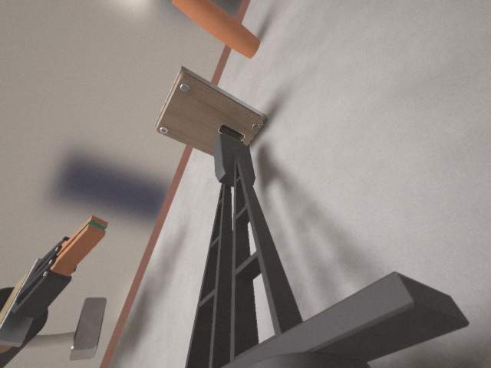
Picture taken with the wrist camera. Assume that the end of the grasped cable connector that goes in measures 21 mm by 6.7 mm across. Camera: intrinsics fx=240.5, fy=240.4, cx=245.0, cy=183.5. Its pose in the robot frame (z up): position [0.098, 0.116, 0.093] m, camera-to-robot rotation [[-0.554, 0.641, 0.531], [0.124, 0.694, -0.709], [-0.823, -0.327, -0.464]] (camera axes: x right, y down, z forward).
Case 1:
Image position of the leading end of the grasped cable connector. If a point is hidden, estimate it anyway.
x=230, y=140
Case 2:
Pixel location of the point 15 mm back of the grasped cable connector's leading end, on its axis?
x=232, y=152
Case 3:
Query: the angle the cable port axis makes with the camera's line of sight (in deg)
33
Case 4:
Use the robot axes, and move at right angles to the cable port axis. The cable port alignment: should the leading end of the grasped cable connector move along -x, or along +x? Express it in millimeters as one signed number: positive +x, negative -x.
-0.9
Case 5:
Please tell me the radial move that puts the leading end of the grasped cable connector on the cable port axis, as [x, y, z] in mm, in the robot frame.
[-0.9, 0.0, -1.1]
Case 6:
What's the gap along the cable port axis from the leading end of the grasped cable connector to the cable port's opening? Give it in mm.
9.3 mm
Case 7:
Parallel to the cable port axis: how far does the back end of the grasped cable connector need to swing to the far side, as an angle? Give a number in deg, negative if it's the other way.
-4
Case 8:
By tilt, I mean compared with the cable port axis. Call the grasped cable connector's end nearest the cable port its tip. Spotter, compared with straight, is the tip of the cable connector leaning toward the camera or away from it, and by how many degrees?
Toward the camera, 4°
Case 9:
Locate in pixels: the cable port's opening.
x=231, y=133
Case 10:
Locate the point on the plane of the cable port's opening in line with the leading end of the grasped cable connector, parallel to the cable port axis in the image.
x=230, y=133
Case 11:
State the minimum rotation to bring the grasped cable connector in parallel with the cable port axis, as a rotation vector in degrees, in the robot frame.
[2, 0, 4]
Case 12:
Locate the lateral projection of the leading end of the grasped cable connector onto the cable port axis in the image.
x=232, y=139
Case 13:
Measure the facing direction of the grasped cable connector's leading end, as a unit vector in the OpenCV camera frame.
[-0.12, -0.75, 0.65]
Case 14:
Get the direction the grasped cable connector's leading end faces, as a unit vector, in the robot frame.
[-0.06, -1.00, 0.04]
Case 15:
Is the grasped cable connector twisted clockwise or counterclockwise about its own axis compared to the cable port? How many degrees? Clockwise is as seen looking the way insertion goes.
0 degrees
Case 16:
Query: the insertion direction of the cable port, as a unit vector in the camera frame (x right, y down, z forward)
[-0.12, -0.69, 0.71]
